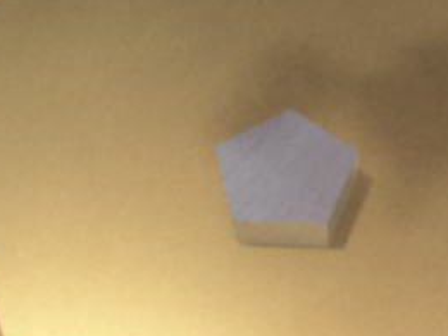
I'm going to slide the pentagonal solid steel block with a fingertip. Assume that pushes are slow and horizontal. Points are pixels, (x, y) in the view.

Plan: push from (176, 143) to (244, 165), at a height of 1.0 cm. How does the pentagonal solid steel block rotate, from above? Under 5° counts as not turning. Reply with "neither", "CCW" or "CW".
neither
